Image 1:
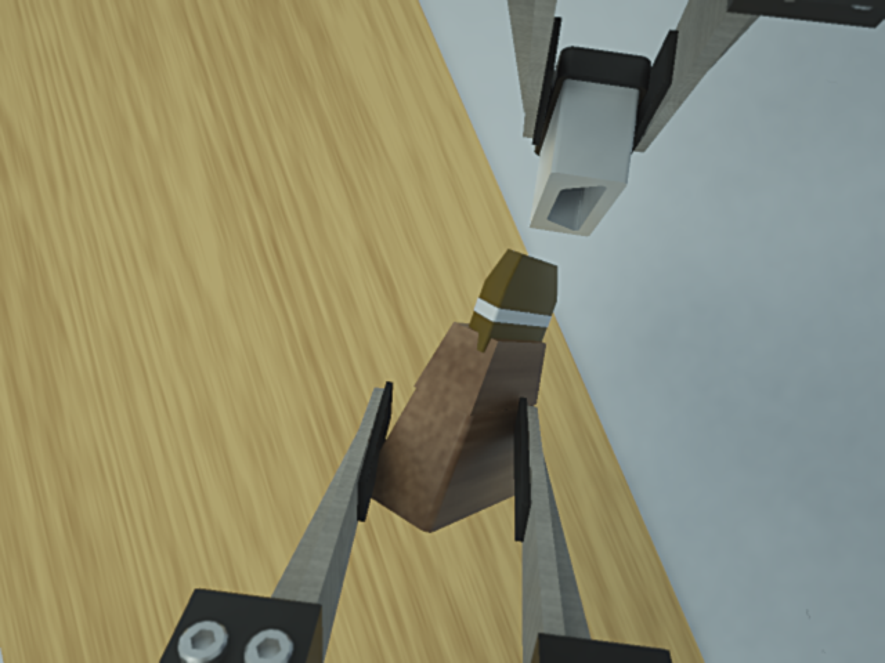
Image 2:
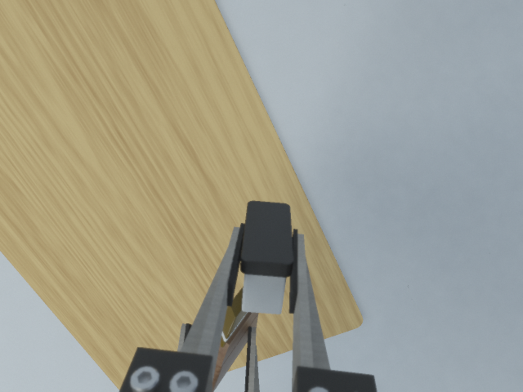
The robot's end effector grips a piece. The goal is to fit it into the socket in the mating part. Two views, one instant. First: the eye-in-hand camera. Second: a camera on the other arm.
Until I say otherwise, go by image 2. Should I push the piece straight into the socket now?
No. Tilt the piece's back end 11 deg to the right and 16 deg toward the viewer, pivoting on its tip. Roll it 27 deg clockwise, as seen from its back end. Shift the piece 7 mm to the right and 1 mm toward the viewer. Then guide it straight in.
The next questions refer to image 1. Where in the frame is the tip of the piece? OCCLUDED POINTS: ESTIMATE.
[531, 256]
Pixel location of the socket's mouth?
[572, 208]
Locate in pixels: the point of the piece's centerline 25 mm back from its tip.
[490, 368]
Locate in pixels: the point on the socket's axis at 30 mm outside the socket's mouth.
[551, 351]
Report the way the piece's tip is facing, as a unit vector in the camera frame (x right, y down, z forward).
[0.33, -0.93, -0.15]
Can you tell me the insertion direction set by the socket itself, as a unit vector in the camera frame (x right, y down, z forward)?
[0.16, -0.98, 0.13]
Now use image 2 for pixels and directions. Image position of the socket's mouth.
[262, 279]
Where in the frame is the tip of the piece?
[244, 295]
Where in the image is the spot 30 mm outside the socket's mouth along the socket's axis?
[257, 332]
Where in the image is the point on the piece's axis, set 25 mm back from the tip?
[232, 322]
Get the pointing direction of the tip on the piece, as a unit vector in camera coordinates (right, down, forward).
[0.25, -0.66, -0.71]
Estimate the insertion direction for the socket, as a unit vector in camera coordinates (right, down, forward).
[0.08, -0.86, -0.50]
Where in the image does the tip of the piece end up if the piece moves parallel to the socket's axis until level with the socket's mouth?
[245, 275]
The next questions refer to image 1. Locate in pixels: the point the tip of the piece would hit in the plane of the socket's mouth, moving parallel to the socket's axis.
[538, 205]
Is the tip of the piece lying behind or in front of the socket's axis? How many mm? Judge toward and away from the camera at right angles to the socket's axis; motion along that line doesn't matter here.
1 mm behind
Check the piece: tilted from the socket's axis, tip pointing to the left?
No
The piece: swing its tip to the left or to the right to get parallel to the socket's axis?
Left
